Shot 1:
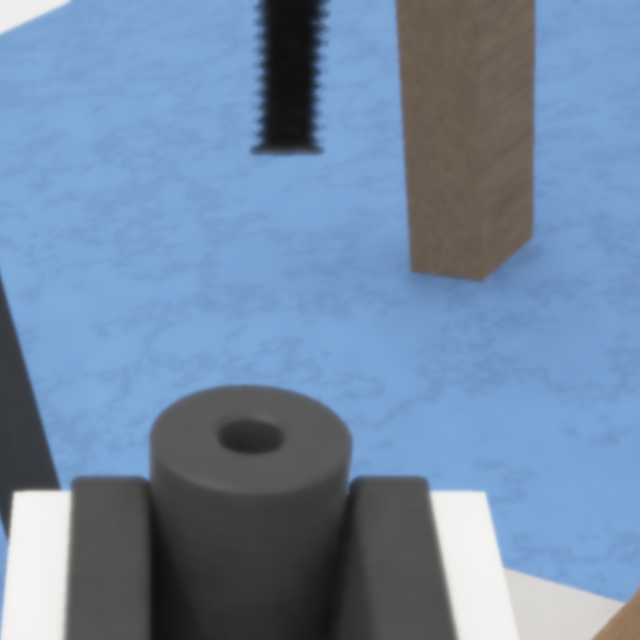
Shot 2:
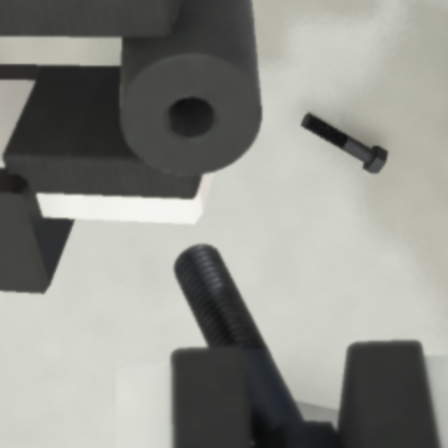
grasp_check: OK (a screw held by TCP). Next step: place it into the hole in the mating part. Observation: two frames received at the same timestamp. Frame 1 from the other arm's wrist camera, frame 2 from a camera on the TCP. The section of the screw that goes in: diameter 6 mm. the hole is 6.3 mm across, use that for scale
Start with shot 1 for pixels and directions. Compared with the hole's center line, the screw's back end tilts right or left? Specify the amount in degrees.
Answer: 2.2° left
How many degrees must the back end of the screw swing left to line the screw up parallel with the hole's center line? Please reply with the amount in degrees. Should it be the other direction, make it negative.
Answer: -2.2
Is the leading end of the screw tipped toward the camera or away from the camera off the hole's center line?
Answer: toward
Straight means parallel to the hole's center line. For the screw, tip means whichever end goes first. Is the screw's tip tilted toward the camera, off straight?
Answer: Yes.
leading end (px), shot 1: (286, 153)
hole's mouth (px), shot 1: (251, 432)
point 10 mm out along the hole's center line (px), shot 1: (257, 331)
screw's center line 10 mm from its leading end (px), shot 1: (292, 8)
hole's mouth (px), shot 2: (191, 119)
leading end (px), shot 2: (196, 262)
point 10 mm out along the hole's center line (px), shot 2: (192, 170)
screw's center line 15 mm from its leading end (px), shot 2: (238, 349)
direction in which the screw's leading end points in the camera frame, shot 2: [-0.30, -0.76, 0.57]
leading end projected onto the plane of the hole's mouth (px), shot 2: (191, 128)
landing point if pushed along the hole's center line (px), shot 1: (265, 433)
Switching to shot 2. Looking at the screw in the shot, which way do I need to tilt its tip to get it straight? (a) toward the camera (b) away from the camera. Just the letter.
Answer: a
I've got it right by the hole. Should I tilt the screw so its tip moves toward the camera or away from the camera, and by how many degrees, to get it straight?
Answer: Tip toward the camera, 2.2°
